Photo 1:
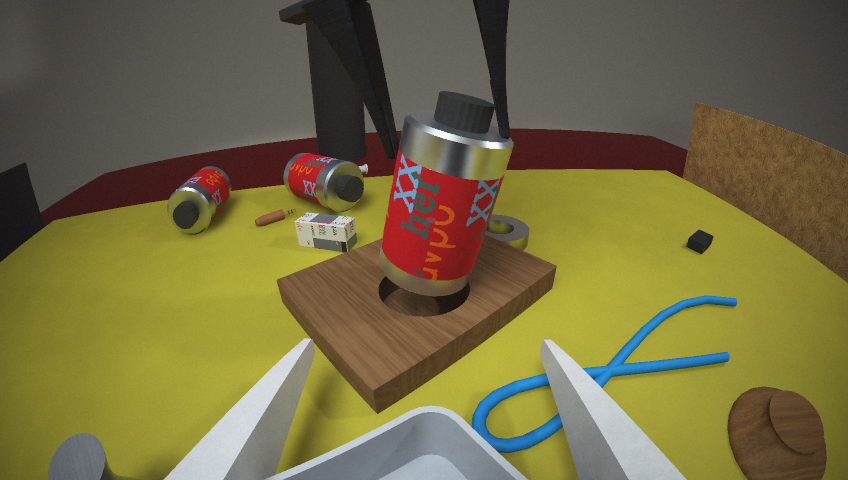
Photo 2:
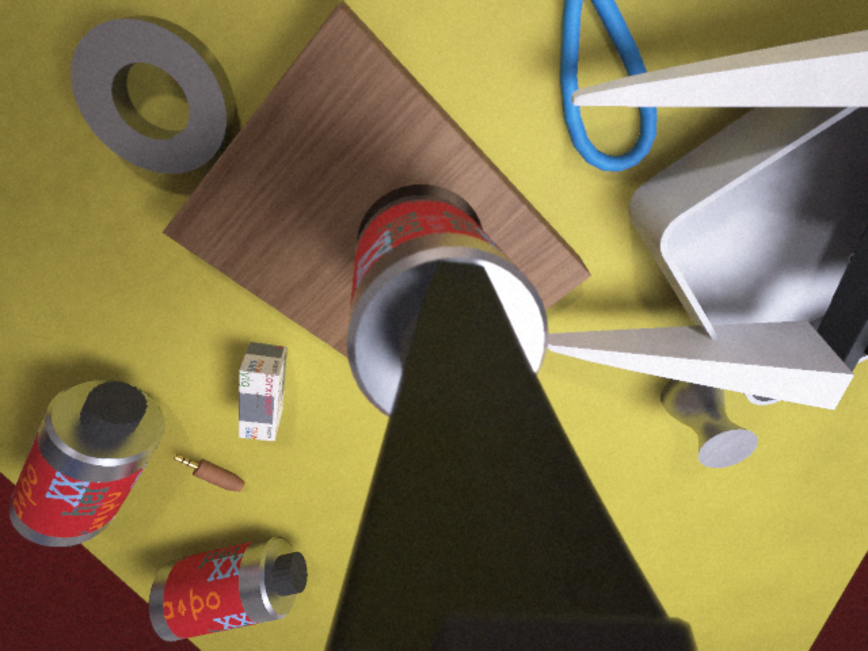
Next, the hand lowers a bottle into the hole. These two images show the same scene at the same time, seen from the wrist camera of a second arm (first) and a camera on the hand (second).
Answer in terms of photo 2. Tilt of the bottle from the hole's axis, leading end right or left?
left
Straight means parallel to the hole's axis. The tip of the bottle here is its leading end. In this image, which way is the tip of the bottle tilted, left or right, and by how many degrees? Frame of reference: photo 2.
Left, 4 degrees
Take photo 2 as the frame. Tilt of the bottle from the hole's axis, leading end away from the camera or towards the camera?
away
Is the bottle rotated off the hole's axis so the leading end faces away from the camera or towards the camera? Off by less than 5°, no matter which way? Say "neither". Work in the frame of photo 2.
away
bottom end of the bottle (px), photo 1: (424, 268)
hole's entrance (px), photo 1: (424, 287)
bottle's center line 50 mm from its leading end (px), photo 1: (445, 183)
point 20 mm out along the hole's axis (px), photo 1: (423, 256)
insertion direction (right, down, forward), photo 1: [0.02, 0.89, 0.46]
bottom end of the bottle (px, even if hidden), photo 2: (420, 260)
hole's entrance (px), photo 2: (421, 245)
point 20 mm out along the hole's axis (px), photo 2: (423, 270)
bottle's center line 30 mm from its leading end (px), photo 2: (428, 284)
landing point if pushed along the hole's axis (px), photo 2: (419, 245)
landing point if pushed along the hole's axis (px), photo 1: (424, 286)
